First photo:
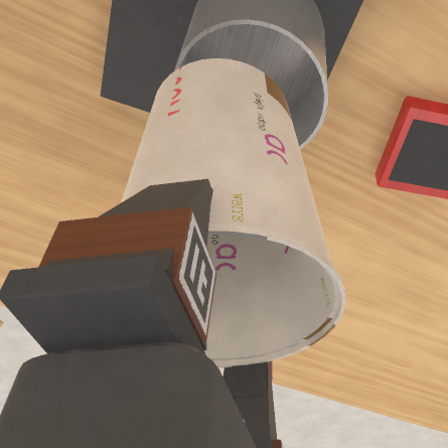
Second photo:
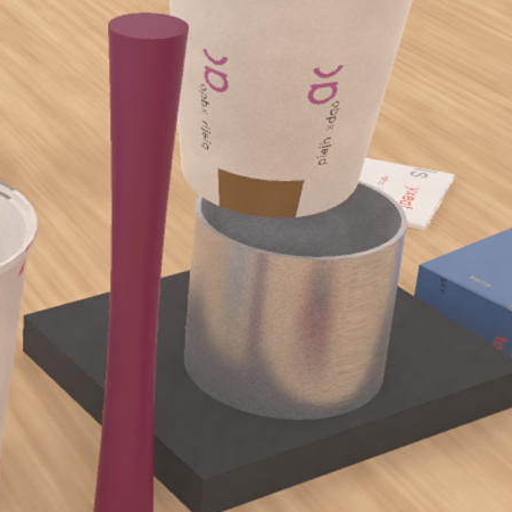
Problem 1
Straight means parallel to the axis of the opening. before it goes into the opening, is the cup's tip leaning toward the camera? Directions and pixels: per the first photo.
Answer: yes

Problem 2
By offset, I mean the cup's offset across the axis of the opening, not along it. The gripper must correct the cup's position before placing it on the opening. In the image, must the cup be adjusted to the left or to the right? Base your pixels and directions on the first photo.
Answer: To the right

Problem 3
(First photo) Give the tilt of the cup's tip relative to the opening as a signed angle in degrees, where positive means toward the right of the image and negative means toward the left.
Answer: -6°

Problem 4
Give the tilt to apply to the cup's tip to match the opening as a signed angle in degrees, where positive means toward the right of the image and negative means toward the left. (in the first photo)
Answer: +6°

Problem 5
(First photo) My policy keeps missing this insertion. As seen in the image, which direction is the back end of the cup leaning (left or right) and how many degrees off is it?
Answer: Right, 6 degrees

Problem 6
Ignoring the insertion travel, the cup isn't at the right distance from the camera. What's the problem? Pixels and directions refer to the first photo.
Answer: It's too far from the camera.
